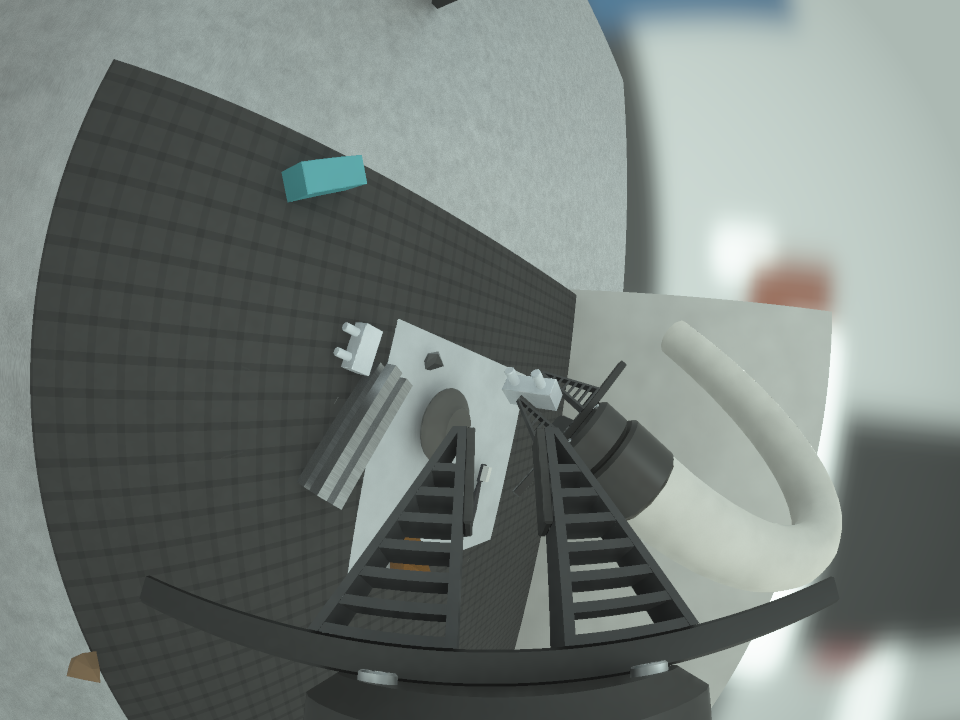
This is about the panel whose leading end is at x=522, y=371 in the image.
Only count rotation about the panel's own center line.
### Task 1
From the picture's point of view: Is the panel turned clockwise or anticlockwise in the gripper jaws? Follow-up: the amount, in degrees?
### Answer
20° anticlockwise
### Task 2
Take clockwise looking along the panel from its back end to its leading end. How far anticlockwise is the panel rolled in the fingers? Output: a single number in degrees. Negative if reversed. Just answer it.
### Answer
-20
